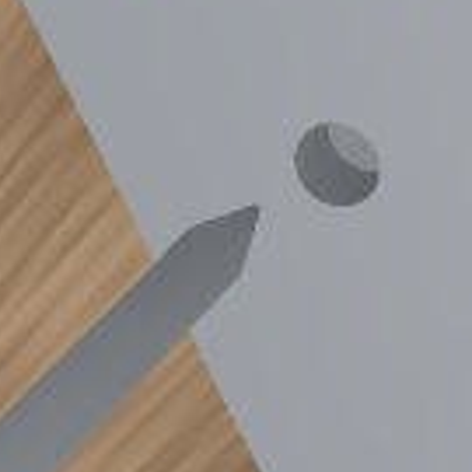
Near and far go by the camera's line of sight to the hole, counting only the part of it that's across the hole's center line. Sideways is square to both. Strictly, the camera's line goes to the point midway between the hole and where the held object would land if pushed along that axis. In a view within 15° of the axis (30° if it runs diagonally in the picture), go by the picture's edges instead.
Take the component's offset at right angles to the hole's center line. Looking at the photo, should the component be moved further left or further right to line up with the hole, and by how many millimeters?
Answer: Further right, 1.6 mm

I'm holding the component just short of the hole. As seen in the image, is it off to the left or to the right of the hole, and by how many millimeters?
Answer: To the left, 1.6 mm

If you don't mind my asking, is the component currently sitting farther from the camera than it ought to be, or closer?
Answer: closer

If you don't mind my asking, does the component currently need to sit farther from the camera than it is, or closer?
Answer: farther

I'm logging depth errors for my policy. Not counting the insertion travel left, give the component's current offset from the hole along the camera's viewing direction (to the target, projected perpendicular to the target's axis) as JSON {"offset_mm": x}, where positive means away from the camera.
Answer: {"offset_mm": -0.8}
